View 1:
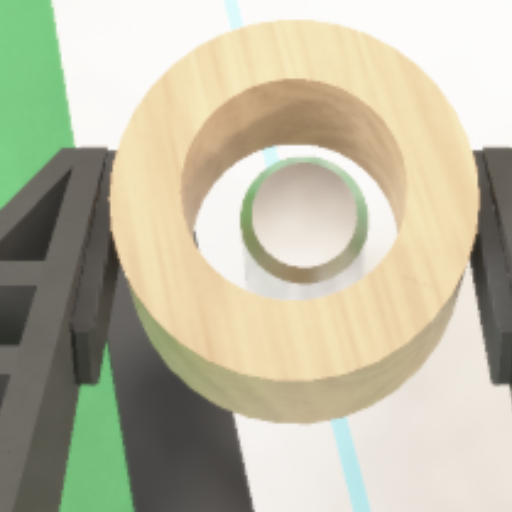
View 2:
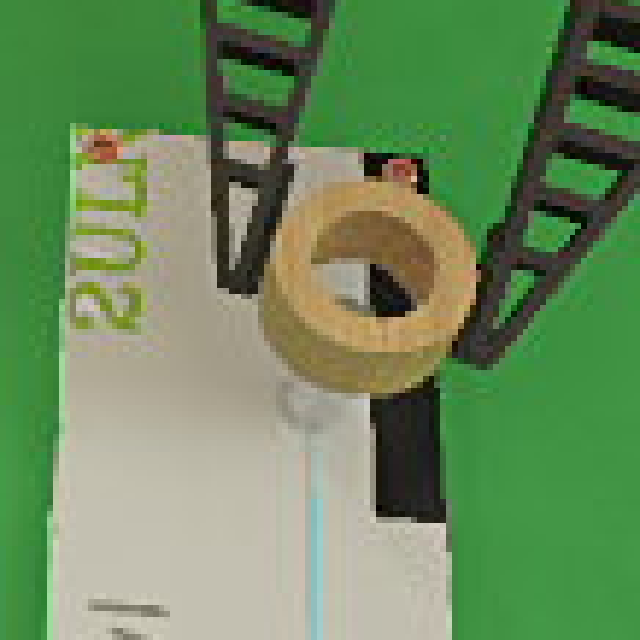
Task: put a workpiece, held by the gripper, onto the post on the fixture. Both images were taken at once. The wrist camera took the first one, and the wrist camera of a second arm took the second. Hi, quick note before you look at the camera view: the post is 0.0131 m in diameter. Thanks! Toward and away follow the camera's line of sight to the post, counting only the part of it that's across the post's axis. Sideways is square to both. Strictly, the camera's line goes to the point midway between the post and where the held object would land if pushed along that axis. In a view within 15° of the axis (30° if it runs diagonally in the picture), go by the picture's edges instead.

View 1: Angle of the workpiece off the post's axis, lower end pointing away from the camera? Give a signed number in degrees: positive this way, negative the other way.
-0.4
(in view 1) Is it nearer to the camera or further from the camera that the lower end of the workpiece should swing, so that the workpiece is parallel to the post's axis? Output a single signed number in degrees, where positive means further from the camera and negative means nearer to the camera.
+0.4
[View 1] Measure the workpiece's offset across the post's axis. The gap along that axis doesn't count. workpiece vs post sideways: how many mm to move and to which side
0.9 mm, right
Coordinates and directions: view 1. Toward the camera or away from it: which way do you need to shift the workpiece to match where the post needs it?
Away
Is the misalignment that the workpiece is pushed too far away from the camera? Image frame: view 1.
No
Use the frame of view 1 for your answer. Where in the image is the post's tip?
(304, 213)
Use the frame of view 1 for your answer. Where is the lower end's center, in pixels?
(295, 242)
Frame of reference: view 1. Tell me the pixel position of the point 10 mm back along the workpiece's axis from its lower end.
(294, 204)
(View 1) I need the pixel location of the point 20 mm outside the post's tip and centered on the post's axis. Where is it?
(305, 130)
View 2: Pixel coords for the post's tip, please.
(344, 325)
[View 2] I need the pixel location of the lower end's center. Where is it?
(354, 311)
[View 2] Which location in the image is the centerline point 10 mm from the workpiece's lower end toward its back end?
(368, 280)
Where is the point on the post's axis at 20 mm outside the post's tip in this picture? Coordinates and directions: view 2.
(371, 261)
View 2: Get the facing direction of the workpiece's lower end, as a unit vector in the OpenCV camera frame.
[-0.04, 0.49, 0.87]
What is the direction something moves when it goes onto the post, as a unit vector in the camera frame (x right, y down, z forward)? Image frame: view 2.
[-0.03, 0.49, 0.87]
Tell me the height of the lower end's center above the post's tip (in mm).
0.3
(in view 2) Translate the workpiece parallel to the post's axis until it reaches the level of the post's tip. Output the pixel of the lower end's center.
(353, 312)
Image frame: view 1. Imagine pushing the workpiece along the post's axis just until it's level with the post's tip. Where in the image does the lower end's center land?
(295, 243)
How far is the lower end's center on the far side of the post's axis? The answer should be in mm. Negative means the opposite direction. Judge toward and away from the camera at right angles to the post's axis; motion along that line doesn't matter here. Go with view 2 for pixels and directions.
+3.1
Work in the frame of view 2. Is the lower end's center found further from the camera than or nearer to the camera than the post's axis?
further
